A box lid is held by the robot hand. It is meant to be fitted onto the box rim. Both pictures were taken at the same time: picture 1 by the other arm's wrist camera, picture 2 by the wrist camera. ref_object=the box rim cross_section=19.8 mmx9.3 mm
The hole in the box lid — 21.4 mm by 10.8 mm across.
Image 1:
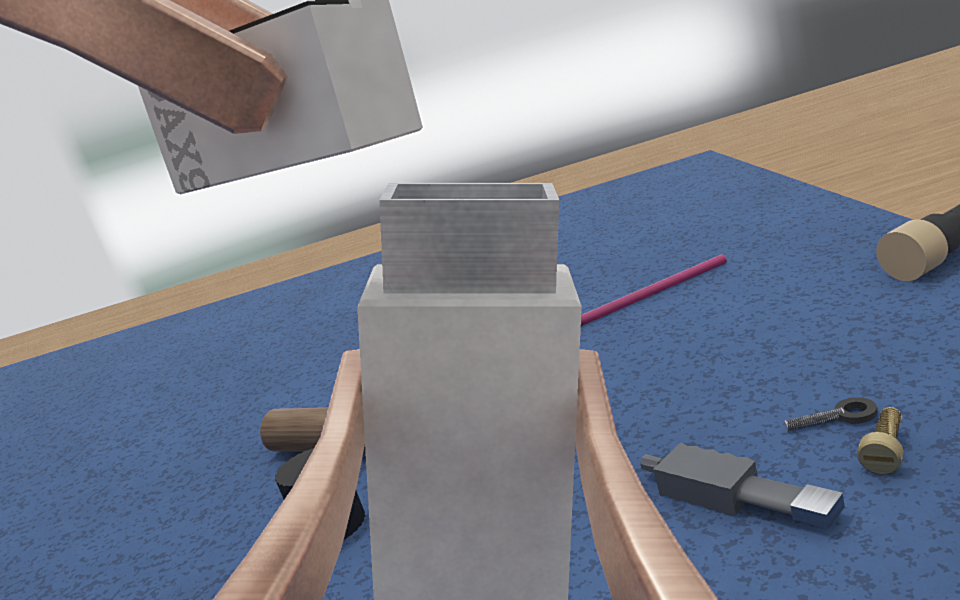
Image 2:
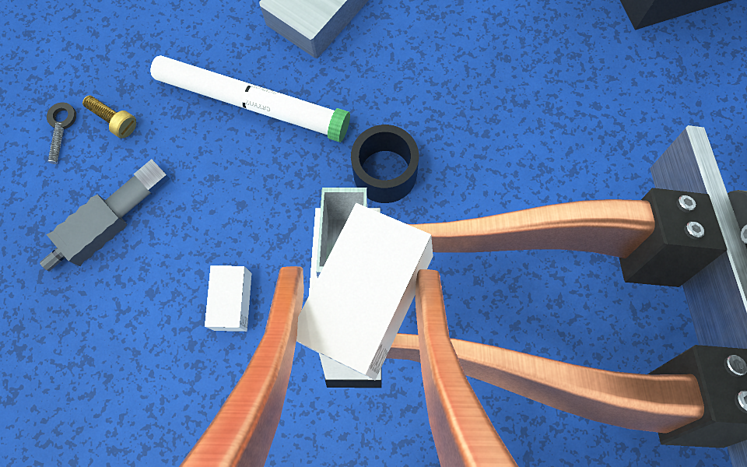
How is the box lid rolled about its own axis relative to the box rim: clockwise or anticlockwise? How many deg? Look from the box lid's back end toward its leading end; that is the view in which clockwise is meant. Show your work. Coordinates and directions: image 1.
Across its leading end, its midline runs from [220, 183] to [390, 140]
Matched to the box rim, that would run from [194, 191] to [407, 134]
So it's rolled about 26° clockwise
Answer: 26° clockwise
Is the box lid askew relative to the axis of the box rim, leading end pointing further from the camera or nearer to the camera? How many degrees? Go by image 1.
7° nearer
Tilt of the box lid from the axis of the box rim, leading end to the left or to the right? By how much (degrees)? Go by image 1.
14° right
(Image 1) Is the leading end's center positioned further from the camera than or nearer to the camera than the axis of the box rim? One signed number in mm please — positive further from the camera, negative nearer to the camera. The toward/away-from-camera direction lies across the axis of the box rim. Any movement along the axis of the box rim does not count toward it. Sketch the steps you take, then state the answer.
Image 1: leading end at [299, 163], box rim at [469, 190]
Image 2: leading end at [370, 301], box rim at [342, 228]
Let g be the gap along the axis, d the offset away from image 1's camera, and s the offset to the right in image 1
s ≈ -18.6 mm
In image 1 it looks 3.0 mm out along the axis: 0.98 g + 0.21 d + 0.02 s = 3.0
In image 2 it looks 3.5 mm across the axis (right is positive): -1.0 d + 0.02 s = 3.5
Solving: g = 4.3 mm, d = -3.9 mm
Answer: -3.9
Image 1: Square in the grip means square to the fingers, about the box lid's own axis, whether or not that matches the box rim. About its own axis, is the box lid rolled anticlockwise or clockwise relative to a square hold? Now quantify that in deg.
25° clockwise
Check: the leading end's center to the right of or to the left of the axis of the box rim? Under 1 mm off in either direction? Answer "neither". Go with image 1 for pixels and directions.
Left
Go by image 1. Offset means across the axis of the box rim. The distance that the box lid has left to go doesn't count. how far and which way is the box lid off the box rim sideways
18.6 mm left
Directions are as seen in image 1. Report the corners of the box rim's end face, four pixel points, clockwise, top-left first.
[388, 182], [552, 182], [559, 199], [379, 199]
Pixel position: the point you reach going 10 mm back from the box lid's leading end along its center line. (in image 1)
[270, 68]
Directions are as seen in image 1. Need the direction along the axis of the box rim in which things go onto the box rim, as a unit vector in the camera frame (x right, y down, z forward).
[0.00, 0.94, 0.34]
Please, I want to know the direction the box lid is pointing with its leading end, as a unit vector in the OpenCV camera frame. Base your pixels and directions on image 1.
[0.25, 0.94, 0.24]
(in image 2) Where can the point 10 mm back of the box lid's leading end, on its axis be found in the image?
[363, 289]
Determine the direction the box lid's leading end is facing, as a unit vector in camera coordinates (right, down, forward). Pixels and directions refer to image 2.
[0.11, 0.29, 0.95]
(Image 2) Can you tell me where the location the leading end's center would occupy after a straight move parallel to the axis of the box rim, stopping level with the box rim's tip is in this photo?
[371, 311]
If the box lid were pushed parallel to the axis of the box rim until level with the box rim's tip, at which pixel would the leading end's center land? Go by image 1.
[303, 202]
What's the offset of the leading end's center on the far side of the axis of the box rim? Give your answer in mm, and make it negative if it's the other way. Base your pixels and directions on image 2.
-18.6
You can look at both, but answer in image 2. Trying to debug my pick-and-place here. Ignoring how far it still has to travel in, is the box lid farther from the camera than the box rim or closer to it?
Closer
